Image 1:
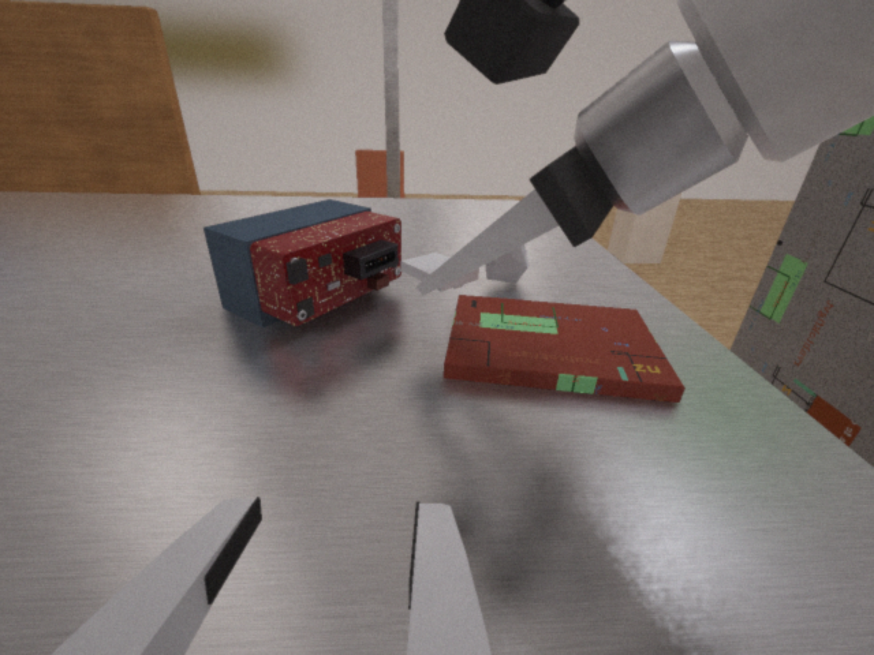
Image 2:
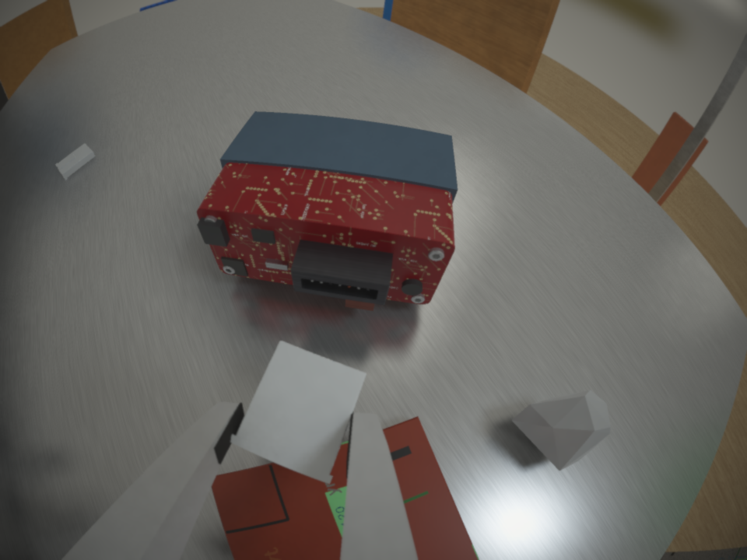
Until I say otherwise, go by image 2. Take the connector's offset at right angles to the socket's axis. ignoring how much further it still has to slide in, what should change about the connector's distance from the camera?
make it farther
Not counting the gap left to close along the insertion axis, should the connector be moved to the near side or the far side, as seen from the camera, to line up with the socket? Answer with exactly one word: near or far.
far
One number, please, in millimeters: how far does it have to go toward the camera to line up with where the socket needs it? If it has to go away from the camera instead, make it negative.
-6.3 mm
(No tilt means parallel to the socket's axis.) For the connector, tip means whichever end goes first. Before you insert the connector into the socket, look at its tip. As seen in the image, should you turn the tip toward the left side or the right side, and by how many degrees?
The left side, 11 degrees
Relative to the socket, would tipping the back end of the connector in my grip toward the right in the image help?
Yes
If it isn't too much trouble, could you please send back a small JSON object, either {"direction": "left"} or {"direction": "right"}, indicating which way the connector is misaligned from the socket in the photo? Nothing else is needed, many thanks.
{"direction": "left"}
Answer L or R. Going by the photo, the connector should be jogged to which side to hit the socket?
R
